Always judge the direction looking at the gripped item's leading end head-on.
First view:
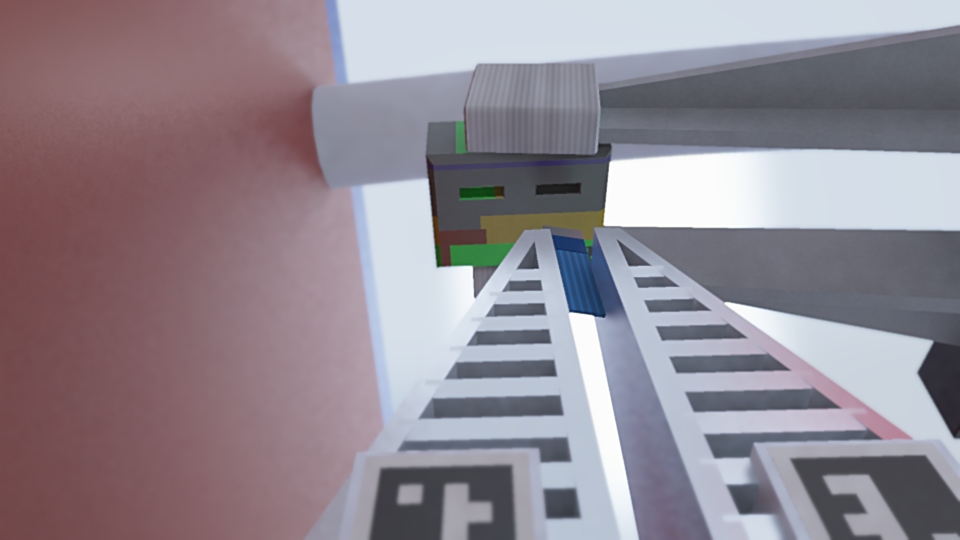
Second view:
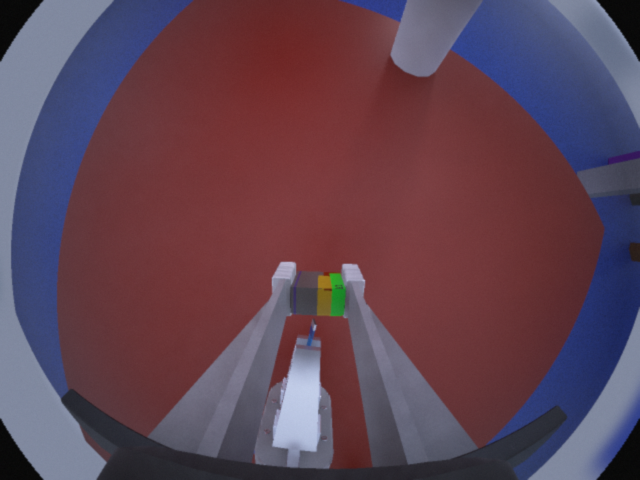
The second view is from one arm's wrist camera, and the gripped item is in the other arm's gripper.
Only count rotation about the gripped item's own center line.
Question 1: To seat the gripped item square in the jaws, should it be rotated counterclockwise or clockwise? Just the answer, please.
clockwise

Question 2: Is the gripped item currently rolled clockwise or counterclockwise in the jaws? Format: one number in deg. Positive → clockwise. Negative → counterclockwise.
-11
